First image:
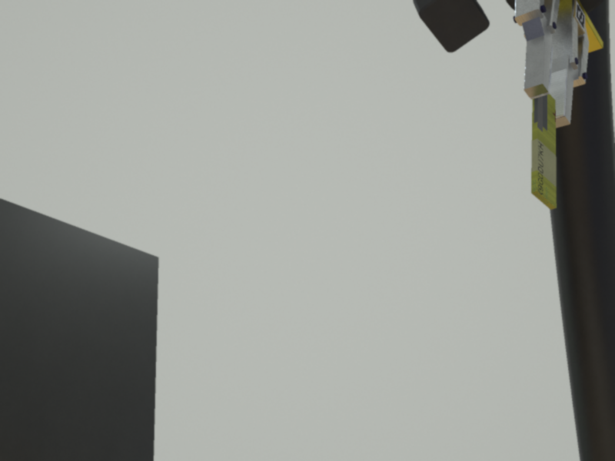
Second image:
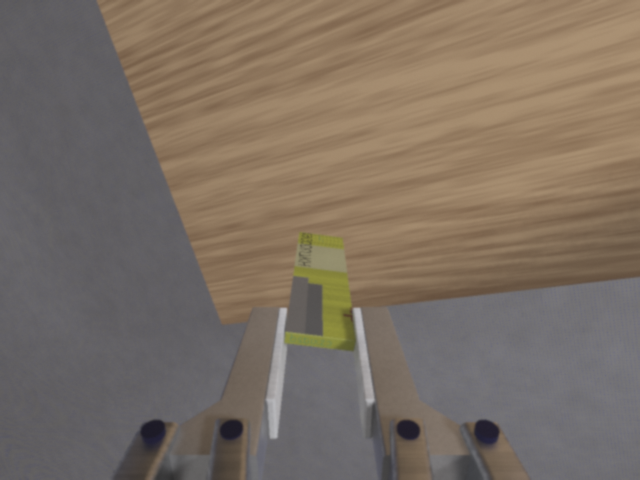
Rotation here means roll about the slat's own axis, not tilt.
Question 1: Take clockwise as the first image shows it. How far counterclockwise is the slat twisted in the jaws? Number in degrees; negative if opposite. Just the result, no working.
8

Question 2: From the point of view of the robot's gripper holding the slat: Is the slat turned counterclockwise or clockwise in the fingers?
clockwise

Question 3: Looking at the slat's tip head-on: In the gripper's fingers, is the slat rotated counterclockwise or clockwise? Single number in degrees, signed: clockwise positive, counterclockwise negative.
-8
